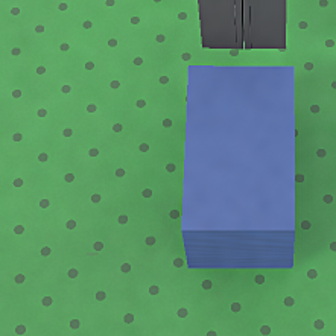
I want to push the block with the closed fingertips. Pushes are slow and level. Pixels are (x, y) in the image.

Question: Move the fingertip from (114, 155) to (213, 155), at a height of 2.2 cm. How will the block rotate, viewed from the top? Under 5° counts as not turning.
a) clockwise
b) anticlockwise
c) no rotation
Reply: c
